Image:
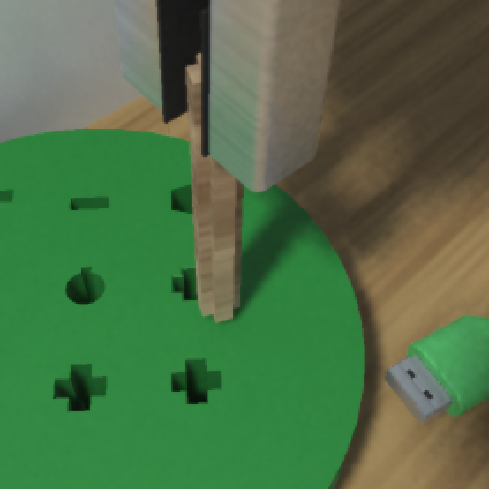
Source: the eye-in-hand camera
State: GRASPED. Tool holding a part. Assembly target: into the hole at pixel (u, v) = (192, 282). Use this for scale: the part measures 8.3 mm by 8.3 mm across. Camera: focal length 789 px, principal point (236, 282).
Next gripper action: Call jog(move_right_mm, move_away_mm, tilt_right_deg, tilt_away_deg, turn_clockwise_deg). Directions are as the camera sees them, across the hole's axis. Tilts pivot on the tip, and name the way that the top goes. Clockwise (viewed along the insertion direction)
jog(-5.6, 7.8, 0, 0, 14)
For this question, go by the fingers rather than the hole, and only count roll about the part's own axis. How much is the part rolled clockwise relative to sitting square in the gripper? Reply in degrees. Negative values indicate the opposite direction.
+23
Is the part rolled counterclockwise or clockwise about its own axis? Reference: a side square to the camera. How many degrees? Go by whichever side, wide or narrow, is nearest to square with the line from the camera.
17° counterclockwise
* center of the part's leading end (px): (218, 305)
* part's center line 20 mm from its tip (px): (218, 250)
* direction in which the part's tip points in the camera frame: [-0.01, 0.57, 0.82]
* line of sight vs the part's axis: 33°
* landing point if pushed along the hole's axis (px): (218, 311)
